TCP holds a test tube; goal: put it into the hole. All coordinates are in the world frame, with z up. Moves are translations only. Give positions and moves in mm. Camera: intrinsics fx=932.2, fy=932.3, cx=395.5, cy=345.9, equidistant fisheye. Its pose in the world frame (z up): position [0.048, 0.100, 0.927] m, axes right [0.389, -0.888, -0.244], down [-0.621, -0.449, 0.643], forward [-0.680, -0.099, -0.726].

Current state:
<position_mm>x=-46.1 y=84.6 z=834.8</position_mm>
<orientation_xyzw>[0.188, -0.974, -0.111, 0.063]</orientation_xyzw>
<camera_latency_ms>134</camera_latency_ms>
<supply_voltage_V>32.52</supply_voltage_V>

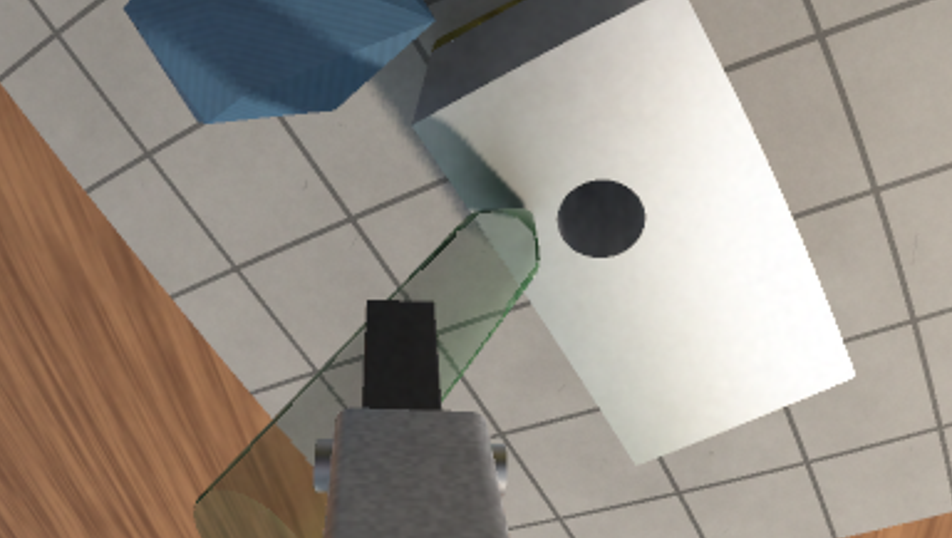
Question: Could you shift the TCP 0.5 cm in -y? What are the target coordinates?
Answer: x=-46.1 y=79.6 z=834.8
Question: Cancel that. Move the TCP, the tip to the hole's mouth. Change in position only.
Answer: x=5.9 y=-13.5 z=-3.7
